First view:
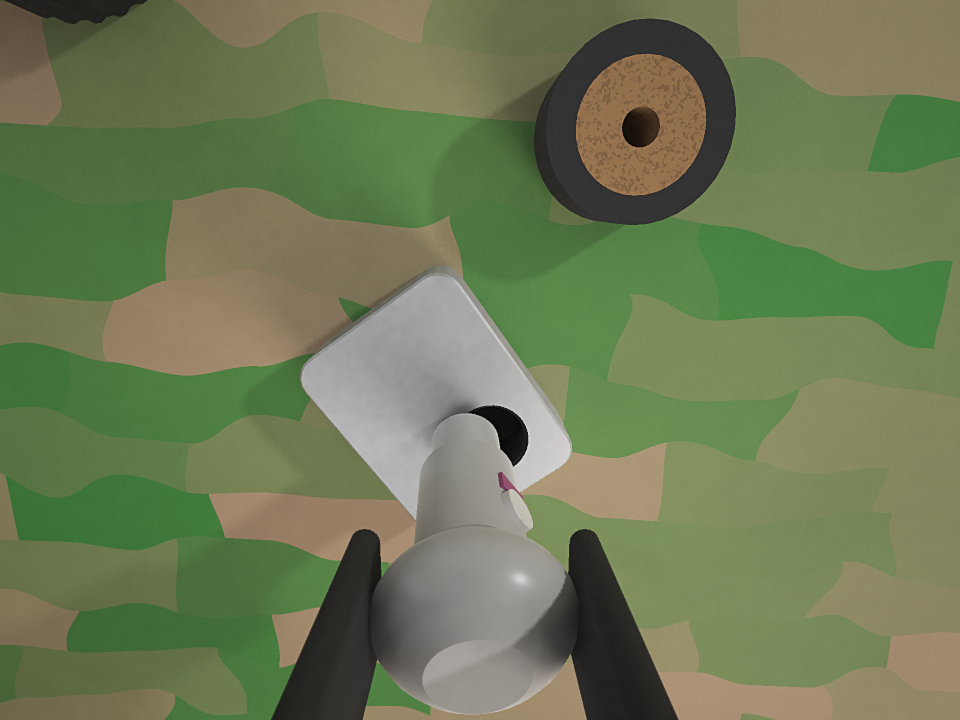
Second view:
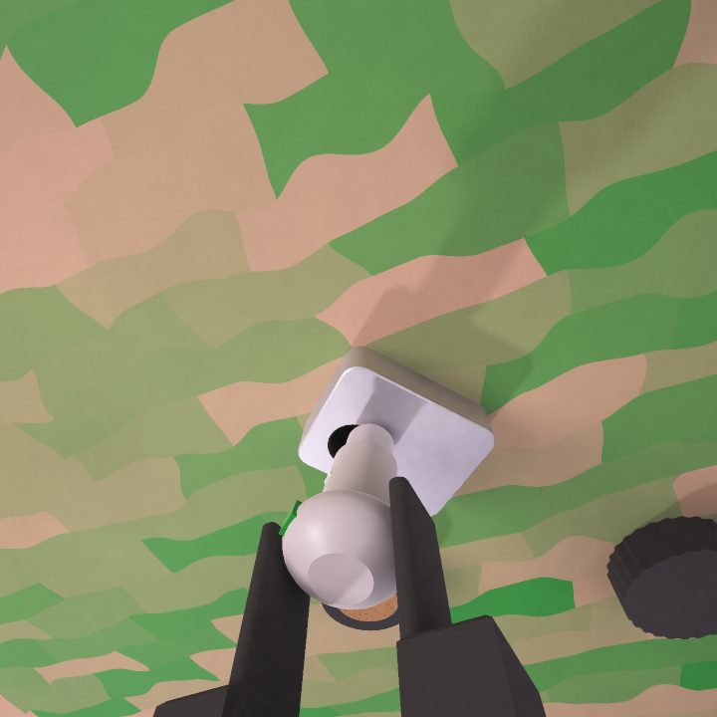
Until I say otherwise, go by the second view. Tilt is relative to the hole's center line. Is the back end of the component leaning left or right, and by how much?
Left, 4.9°
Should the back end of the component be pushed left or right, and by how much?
Right, 4.9°
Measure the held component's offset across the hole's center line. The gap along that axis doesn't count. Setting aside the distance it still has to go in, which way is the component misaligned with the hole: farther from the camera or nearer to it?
Nearer
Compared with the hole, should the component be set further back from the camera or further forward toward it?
Further back
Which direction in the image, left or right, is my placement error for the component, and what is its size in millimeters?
Right, 5 mm
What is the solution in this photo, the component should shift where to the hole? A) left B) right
A
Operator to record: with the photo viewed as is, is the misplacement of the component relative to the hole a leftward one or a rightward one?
Rightward
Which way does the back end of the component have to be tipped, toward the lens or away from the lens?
Away from the lens
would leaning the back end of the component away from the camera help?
yes
